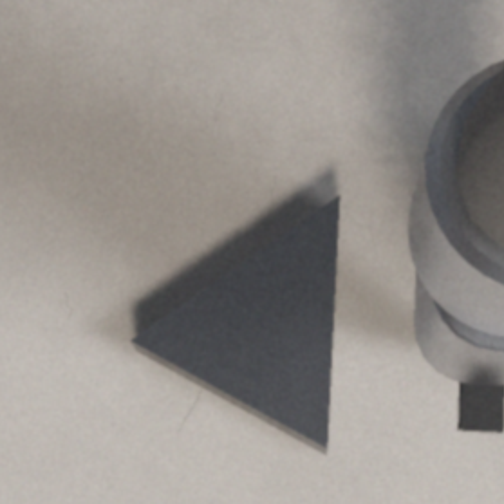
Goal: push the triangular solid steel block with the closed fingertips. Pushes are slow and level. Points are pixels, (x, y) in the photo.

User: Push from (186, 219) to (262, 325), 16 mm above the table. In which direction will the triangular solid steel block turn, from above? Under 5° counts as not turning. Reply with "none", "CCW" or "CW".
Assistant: none
